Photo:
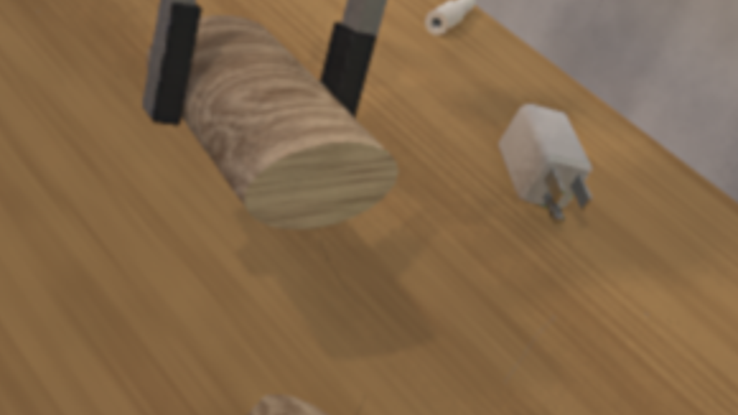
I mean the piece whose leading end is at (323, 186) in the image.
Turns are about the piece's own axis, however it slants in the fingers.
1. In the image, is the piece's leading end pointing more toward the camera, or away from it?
Toward
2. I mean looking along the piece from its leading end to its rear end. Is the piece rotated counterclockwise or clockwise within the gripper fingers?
Counterclockwise
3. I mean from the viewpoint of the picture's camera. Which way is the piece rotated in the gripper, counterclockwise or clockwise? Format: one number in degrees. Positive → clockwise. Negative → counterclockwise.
-8
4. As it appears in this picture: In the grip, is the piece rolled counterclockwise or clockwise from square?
Counterclockwise
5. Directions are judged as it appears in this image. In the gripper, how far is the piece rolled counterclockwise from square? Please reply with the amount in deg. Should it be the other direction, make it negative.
+8
